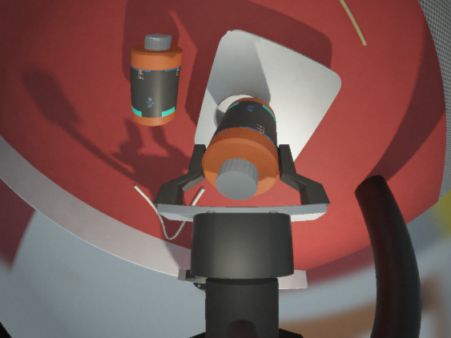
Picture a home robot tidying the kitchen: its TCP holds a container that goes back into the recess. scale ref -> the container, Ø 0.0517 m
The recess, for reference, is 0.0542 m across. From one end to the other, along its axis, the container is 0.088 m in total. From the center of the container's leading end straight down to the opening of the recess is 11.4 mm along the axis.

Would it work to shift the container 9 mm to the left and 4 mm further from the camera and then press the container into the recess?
Not yet. Tilt the container's rear end 7° to the right and 5° further from the camera, pivoting on its leading end. Then make that move, and guide it straight in.
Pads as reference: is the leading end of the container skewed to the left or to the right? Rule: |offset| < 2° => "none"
right
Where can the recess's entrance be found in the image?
(240, 118)
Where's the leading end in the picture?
(249, 121)
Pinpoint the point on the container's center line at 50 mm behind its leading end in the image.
(243, 150)
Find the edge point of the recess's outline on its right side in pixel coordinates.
(266, 118)
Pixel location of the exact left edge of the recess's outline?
(215, 119)
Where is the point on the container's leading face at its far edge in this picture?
(250, 141)
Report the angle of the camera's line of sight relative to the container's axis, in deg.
27°
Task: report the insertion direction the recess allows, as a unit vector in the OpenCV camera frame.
[0.00, -0.67, 0.74]
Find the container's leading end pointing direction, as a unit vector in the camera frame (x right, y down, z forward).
[0.13, -0.60, 0.79]
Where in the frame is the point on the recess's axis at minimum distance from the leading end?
(240, 124)
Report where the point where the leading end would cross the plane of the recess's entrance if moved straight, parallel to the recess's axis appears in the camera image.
(249, 115)
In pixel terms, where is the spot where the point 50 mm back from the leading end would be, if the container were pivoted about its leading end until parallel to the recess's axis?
(252, 154)
